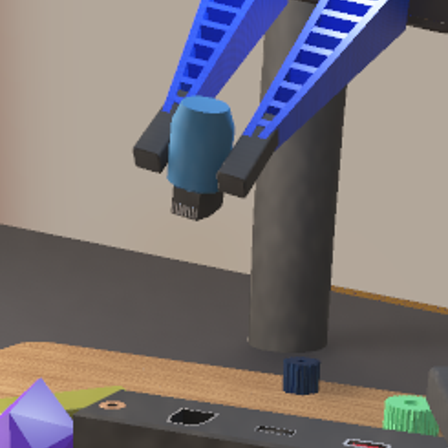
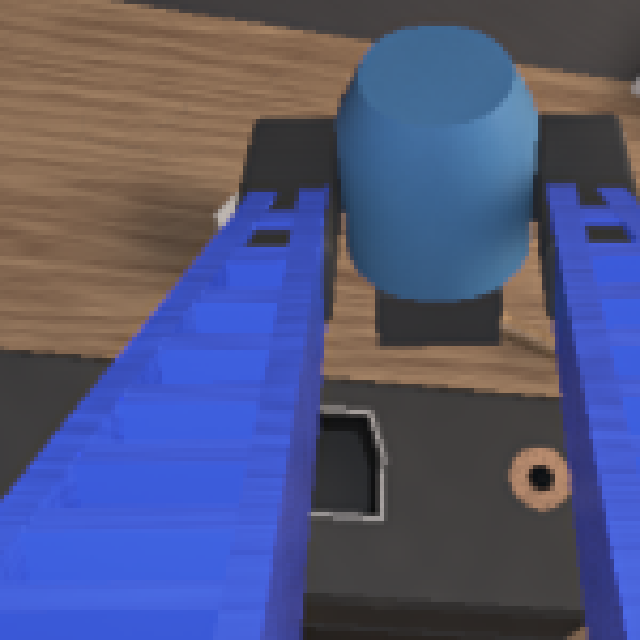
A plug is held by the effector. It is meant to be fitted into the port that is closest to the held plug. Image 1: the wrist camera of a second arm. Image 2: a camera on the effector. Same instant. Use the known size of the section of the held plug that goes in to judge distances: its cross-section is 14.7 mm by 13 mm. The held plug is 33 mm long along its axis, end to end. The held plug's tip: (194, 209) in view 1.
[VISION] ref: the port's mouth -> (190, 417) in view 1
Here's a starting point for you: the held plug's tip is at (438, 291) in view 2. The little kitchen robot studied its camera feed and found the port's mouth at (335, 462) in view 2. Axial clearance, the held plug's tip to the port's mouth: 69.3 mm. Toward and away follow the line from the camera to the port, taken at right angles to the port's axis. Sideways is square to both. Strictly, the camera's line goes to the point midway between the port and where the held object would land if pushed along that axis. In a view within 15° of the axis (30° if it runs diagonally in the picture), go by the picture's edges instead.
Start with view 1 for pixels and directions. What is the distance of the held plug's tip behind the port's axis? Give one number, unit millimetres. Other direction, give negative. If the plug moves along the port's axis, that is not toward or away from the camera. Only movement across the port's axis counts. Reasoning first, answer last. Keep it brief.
View 1: tip at (194, 209), port at (190, 417)
View 2: tip at (438, 291), port at (335, 462)
Let g be the gap along the axis, d the offset away from view 1's camera, and s the offset to the right in view 1
s ≈ 0.0 mm
In view 1 it looks 65.9 mm out along the axis: 0.95 g + 0.31 d = 65.9
In view 2 it looks -0.1 mm across the axis (right is positive): 0.8 d - 0.61 s = -0.1
Solving: g = 69.4 mm, d = -0.1 mm
Answer: -0.1

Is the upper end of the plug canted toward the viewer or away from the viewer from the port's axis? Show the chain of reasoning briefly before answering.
If it were straight, the plug would be seen about 85° from end-on
It's seen about 65° from end-on
Its upper end leans 85 - 65 = 20° toward the viewer, so its tip points away from the viewer
Answer: toward

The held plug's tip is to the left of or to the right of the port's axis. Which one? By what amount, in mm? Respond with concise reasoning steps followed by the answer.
Tip at (194, 209), port at (190, 417)
Gap along the axis ≈ 69.3 mm
Pushed straight in, it lands at (191, 417)
Its miss has a component of 0.1 px to the right
Scale that way ≈ 2.94 px/mm
Offset = 0.1 / 2.94 = 0.0 mm
Answer: 0.0 mm

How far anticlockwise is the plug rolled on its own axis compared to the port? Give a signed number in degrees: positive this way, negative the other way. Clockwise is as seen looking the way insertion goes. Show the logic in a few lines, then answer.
Across its tip, its midline runs from (175, 203) to (212, 215)
Matched to the port, that would run from (175, 203) to (212, 215)
So it's rolled about 0°
Answer: 0

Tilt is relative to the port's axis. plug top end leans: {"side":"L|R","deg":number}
{"side":"R","deg":5}
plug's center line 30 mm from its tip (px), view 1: (204, 116)
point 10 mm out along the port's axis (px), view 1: (191, 389)
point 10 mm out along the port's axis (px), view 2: (347, 442)
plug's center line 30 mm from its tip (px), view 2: (436, 99)
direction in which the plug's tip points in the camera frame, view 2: [0.01, 0.64, 0.77]
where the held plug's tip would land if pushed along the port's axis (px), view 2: (335, 461)

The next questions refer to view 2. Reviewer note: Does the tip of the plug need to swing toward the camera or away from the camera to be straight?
The tip needs to swing 8° away from the camera.

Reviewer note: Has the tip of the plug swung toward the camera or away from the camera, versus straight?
The tip has swung 8° toward the camera.
